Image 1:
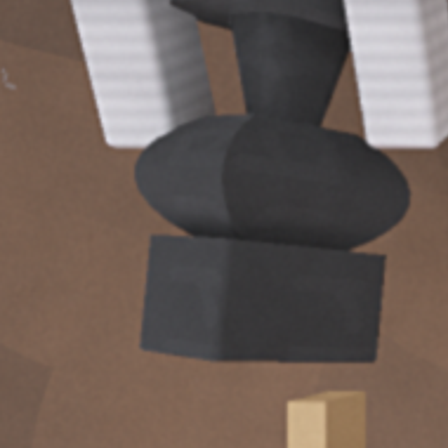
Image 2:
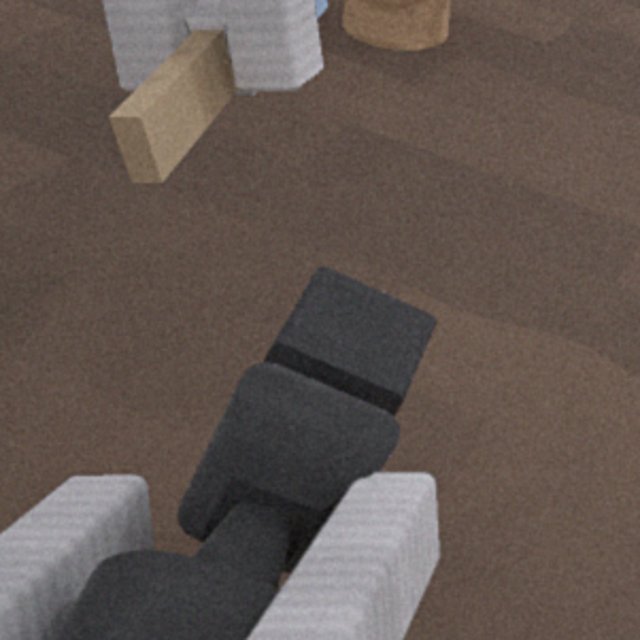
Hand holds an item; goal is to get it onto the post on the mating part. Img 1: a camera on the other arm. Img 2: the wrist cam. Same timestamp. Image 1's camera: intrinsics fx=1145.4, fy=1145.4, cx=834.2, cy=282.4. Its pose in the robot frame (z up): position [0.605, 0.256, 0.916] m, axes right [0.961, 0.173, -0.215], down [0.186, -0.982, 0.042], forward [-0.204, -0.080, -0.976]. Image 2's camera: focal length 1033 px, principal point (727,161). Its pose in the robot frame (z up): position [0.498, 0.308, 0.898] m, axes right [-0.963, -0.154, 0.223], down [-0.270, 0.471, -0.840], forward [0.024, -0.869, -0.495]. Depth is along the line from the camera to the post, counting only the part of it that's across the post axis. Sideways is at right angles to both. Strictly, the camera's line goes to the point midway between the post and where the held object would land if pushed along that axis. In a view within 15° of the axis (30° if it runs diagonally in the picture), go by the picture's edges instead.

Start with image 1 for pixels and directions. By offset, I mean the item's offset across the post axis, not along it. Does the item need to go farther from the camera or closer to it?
Closer to the camera, by 26.5 mm.
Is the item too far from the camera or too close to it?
Too far from the camera, by 26.5 mm.
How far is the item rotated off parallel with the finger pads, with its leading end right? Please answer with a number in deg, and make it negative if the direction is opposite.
-5
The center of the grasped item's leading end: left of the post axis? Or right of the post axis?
left
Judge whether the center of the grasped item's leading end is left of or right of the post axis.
left
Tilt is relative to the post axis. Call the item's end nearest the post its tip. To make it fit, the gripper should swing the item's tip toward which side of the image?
Right
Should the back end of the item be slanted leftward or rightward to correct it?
It should be slanted leftward.
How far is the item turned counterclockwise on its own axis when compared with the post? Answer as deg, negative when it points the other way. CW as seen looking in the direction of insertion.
-31
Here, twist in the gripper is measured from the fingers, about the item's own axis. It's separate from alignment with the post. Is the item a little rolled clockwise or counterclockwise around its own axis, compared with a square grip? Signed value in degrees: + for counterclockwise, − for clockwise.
-31
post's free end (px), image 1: (327,396)
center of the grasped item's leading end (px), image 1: (262,356)
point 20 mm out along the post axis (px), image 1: (325,129)
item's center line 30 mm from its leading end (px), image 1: (292,41)
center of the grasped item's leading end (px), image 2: (352,340)
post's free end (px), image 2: (136,150)
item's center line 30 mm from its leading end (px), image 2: (213,615)
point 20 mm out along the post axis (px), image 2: (10,290)
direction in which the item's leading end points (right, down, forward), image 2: [0.06, -0.57, 0.82]
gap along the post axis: 1.1 mm
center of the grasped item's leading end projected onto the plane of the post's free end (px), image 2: (355,333)
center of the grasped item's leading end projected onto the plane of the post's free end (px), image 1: (262,368)
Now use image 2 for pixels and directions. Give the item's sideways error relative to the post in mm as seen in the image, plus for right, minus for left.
+25.7 mm
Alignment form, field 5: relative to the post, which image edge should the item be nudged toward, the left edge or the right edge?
Left edge
